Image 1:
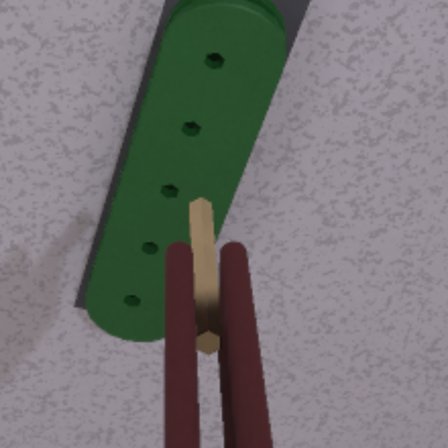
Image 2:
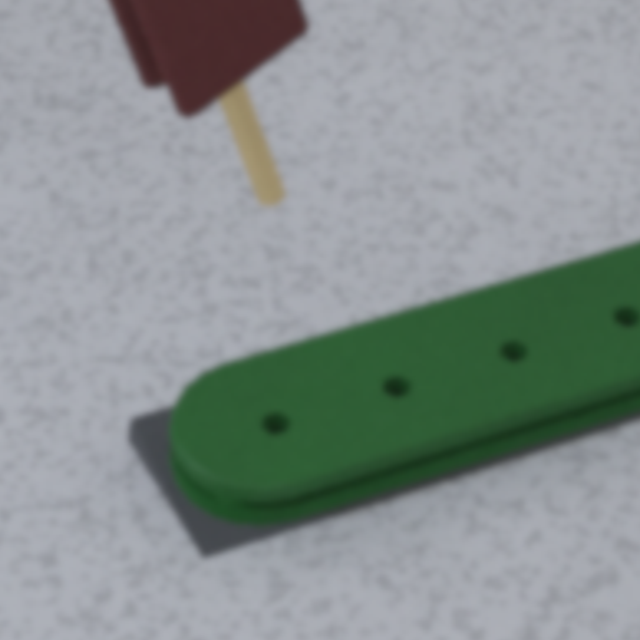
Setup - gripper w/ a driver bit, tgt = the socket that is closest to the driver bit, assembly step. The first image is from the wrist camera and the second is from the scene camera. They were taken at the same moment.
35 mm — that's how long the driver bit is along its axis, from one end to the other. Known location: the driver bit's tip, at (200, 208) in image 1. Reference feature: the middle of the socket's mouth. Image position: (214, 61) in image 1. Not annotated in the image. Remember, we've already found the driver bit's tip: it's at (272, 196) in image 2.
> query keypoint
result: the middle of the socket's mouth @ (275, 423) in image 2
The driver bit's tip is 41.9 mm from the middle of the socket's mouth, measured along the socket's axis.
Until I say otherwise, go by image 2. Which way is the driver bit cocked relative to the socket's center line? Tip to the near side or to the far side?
Far side
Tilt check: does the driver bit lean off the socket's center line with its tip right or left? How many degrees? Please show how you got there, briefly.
Tip at (272, 196)
10 mm back along its center line: (252, 143)
If it were straight, that would be at (274, 136)
The difference has a component of 21.8 px left
At about 8.27 px/mm, that's 21.8 / 8.27 = 2.6 mm
Its rear end leans asin(2.6 / 10) = 15° that way, so its tip points right
Answer: 15 degrees right
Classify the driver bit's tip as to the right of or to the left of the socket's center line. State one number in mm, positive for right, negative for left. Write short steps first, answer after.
Tip at (272, 196), socket at (275, 423)
Gap along the axis ≈ 41.9 mm
Pushed straight in, it lands at (264, 427)
Its miss has a component of 10.8 px left
Scale that way ≈ 7.61 px/mm
Offset = 10.8 / 7.61 = 1.4 mm
Answer: -1.4
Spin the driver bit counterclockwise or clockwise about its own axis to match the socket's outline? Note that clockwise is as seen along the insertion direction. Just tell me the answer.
Clockwise
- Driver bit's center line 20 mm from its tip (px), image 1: (204, 277)
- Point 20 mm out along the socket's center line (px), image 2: (279, 316)
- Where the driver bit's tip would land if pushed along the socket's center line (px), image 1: (215, 54)
